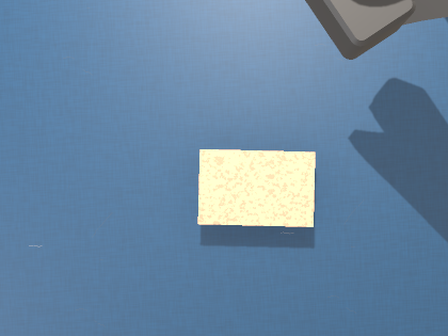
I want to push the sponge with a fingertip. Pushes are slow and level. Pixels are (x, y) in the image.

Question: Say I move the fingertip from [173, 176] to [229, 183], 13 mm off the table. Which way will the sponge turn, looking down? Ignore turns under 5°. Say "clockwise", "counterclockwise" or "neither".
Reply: neither
